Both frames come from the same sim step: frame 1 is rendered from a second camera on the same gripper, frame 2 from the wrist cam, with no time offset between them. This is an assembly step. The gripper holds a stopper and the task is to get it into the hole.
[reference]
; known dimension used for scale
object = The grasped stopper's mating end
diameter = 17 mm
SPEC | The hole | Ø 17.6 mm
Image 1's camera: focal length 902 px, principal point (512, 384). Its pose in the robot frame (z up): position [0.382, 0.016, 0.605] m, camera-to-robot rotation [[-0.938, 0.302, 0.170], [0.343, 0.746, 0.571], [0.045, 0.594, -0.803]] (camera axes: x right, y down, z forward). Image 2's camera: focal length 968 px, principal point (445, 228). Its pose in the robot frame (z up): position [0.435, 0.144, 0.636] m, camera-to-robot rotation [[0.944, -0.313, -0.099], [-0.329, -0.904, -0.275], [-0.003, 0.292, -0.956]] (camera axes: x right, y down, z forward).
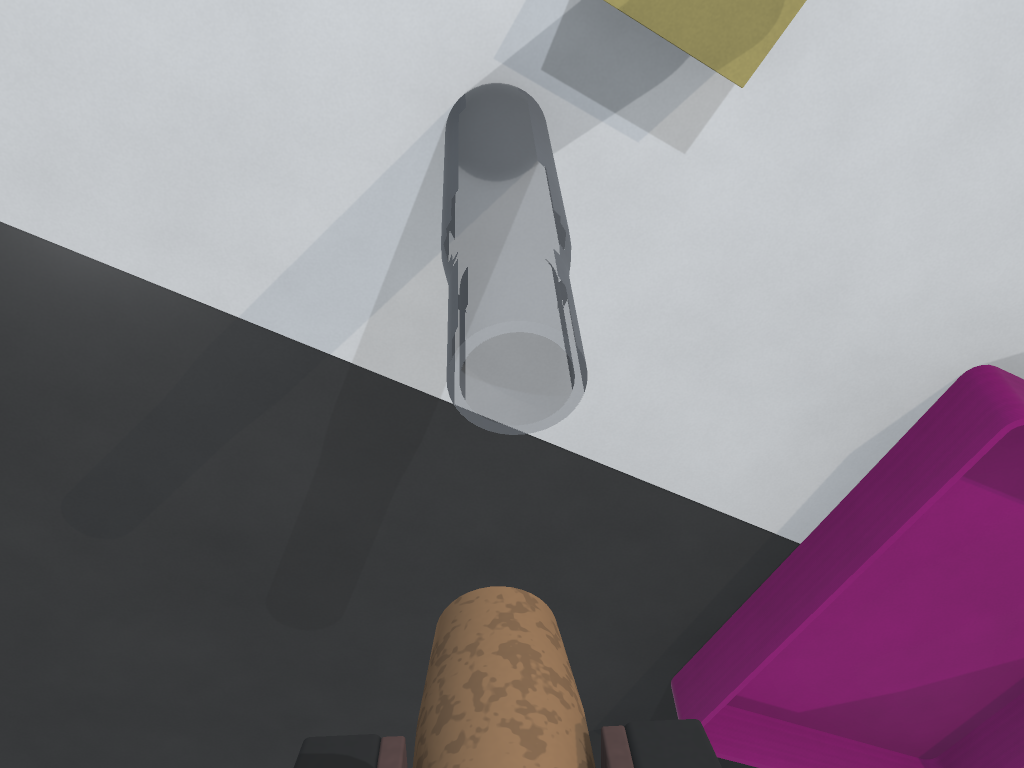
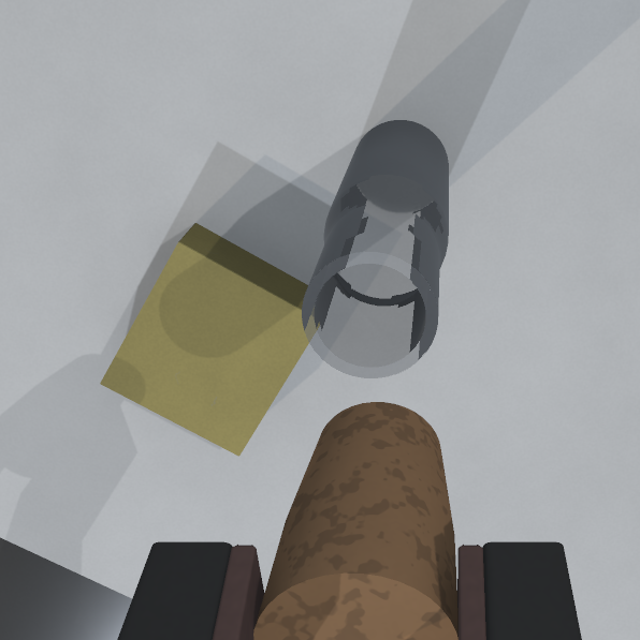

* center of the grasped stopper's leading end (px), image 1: (496, 633)
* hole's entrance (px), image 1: (517, 380)
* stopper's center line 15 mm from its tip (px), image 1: (502, 742)
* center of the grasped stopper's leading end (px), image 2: (379, 452)
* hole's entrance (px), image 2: (370, 316)
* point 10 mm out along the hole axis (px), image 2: (364, 342)
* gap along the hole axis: 45.3 mm
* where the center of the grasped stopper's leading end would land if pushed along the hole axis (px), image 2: (399, 304)
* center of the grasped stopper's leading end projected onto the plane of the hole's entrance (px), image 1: (487, 392)
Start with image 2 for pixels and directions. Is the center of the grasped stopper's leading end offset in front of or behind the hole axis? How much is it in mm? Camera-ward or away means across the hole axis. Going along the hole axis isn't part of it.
in front, 2.9 mm
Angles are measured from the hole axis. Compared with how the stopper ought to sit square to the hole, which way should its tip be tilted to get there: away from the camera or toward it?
Away from the camera
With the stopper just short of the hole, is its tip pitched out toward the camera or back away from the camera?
Out toward the camera
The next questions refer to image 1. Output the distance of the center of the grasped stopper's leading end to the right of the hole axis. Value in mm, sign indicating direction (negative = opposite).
-4.7
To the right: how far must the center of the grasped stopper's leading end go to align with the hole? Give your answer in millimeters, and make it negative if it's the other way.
+4.7
